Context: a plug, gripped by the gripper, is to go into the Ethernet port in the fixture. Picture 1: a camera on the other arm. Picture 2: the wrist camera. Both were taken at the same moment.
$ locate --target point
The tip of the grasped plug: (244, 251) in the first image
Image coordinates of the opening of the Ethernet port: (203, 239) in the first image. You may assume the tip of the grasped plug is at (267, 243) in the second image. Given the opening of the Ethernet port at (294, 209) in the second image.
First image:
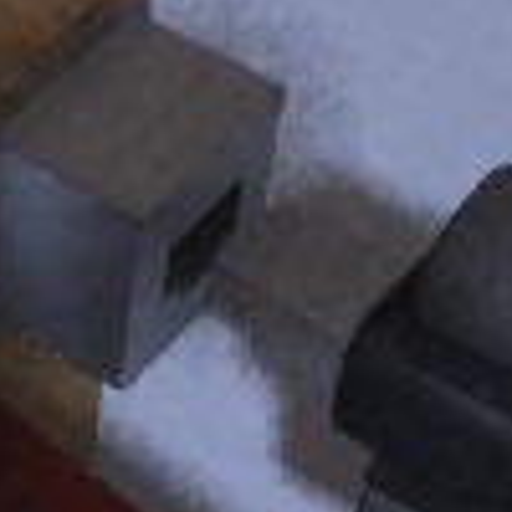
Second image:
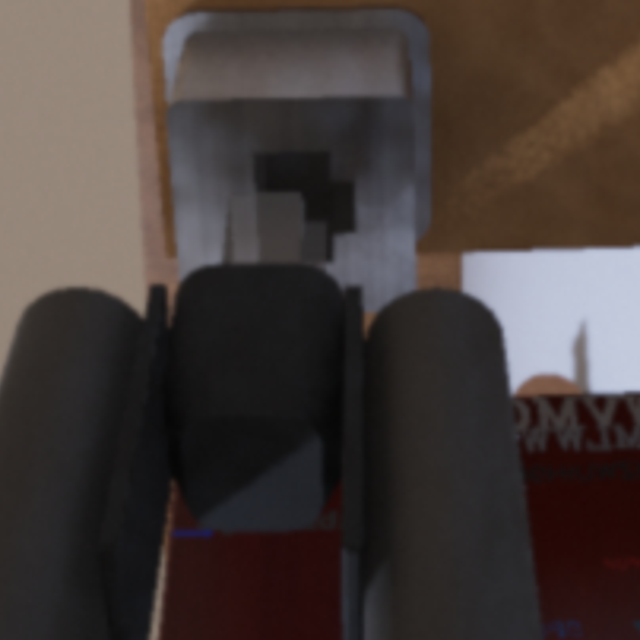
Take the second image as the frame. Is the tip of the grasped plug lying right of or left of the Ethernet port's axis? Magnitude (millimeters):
Left, 2.2 mm
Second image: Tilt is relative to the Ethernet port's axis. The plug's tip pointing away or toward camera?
toward
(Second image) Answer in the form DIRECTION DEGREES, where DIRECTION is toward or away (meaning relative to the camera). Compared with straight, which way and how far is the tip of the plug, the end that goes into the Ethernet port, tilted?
toward 2
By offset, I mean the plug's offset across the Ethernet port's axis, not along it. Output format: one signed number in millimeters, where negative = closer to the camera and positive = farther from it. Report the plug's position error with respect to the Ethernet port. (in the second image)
1.3
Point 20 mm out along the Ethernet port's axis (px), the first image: (391, 341)
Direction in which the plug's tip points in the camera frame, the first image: [-0.75, -0.48, 0.45]
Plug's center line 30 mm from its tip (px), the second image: (254, 446)
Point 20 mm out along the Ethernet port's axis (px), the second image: (285, 321)
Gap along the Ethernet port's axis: 4.8 mm
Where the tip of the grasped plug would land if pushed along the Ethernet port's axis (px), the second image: (270, 218)
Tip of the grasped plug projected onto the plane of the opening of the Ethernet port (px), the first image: (199, 227)
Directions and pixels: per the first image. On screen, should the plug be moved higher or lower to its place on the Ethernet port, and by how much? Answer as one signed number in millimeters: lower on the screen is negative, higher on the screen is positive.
-0.8 mm
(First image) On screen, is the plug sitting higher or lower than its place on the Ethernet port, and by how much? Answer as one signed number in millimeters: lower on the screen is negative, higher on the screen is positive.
+0.8 mm
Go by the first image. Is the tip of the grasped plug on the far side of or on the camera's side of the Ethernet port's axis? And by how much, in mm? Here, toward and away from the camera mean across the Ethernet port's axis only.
Camera's side, 2.4 mm
